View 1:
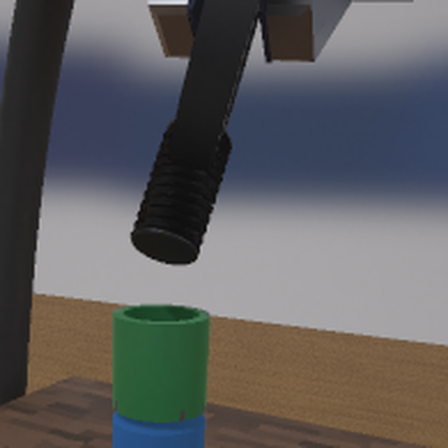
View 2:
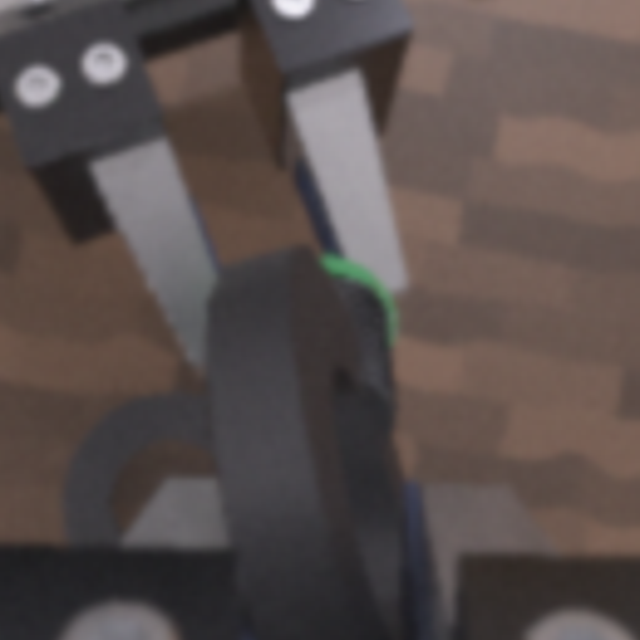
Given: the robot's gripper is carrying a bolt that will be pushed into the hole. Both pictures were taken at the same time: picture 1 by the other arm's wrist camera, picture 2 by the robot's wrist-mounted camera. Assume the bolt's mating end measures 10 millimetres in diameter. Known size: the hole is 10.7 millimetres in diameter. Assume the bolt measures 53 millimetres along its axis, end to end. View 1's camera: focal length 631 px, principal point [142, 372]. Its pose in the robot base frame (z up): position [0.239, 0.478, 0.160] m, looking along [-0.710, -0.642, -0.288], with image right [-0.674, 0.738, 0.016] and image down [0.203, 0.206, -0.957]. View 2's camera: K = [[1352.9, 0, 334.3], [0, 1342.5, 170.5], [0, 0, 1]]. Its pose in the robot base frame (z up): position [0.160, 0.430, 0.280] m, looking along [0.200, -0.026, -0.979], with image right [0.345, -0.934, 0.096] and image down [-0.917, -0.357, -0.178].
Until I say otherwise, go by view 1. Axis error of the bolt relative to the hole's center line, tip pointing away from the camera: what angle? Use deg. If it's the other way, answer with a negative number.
-29.8

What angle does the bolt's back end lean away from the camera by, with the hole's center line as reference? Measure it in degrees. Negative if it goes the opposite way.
29.8

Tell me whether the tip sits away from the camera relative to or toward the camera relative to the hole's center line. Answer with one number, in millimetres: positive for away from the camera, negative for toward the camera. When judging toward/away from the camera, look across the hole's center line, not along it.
0

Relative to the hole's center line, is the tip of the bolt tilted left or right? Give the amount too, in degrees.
15.1° left

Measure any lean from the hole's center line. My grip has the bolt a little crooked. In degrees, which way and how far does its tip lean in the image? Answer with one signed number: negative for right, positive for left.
15.1°
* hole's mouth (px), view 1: [161, 313]
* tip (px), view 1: [163, 249]
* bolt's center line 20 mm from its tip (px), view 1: [203, 124]
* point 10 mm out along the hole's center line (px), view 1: [163, 240]
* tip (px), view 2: [338, 319]
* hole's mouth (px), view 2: [330, 323]
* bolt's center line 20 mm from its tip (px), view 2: [339, 436]
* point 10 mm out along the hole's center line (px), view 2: [339, 316]
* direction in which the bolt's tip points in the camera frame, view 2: [0.00, -0.38, 0.93]
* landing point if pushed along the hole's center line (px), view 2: [330, 325]
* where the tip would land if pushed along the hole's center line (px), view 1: [161, 313]

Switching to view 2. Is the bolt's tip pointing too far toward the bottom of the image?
No

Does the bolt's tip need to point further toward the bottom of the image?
Yes
